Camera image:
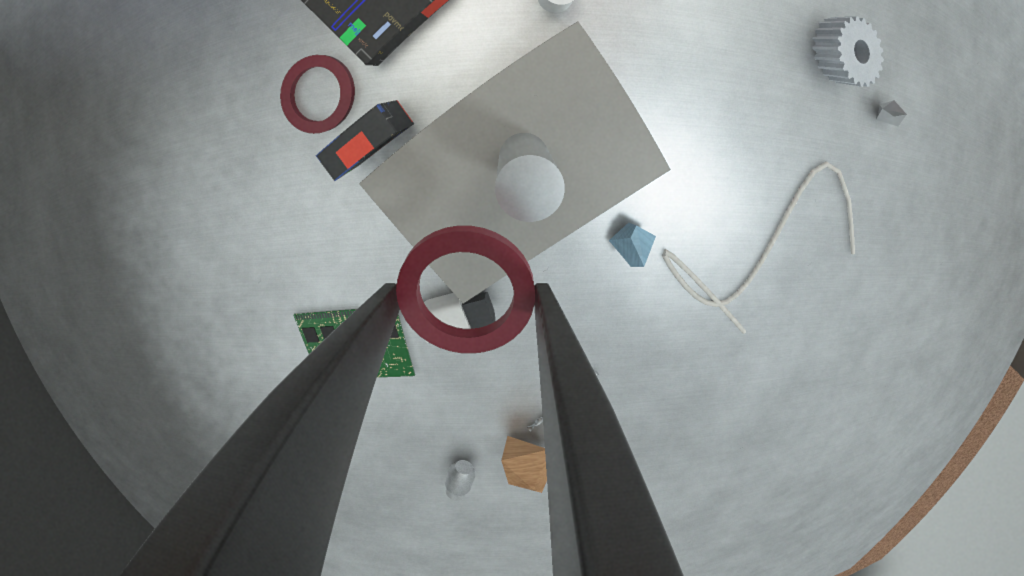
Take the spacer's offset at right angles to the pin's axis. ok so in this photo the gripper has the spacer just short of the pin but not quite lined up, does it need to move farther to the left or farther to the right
farther to the right
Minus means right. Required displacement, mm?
-17.6 mm
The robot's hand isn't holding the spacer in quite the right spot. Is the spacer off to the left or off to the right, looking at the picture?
It's off to the left.
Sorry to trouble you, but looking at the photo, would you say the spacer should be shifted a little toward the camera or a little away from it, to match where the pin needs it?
toward
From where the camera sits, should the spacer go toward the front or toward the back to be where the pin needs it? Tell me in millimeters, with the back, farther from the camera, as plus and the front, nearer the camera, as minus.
-27.8 mm
